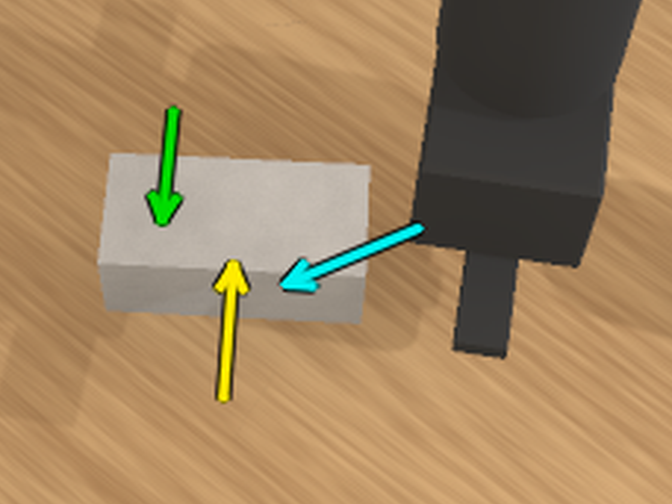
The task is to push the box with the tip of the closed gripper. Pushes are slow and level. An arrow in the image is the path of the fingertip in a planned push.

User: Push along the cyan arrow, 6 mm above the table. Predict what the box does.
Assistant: It slides, and turns clockwise by about 15° (seen from above).
